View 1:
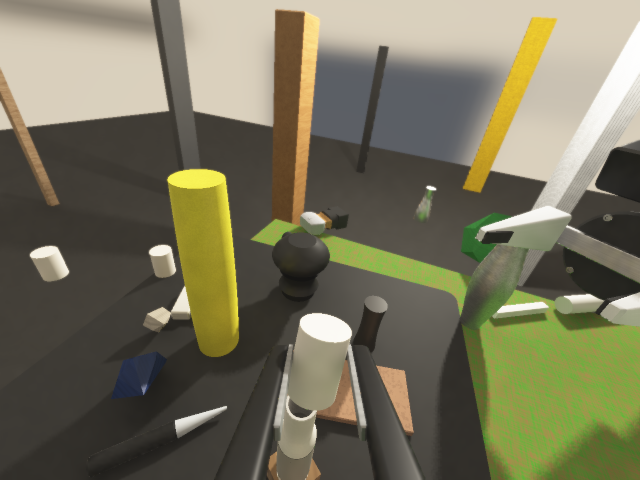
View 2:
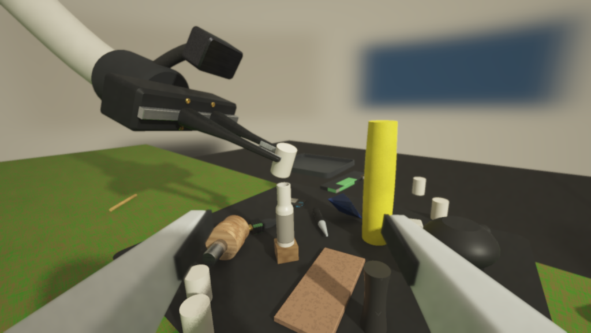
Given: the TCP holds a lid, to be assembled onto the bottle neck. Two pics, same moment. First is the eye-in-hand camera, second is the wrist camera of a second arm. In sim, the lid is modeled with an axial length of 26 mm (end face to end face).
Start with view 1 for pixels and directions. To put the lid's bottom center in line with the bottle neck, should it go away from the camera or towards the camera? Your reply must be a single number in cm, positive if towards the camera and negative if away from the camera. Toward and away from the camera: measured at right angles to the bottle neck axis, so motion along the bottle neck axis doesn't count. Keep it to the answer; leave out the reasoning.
-0.1
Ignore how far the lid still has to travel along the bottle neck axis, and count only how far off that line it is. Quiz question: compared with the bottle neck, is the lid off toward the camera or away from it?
Toward it
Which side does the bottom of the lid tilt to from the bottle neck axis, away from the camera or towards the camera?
towards
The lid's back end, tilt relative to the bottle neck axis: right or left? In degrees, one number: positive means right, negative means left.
+3.8
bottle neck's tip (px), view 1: (301, 403)
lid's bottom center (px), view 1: (311, 390)
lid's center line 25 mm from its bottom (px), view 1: (325, 328)
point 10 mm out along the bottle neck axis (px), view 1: (303, 389)
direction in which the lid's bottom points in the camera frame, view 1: [-0.20, 0.96, 0.20]
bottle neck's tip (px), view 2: (283, 184)
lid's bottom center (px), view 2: (280, 172)
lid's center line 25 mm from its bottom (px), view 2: (286, 148)
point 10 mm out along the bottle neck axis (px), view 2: (283, 174)
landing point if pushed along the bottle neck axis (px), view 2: (280, 185)
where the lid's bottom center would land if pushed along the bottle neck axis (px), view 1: (308, 408)
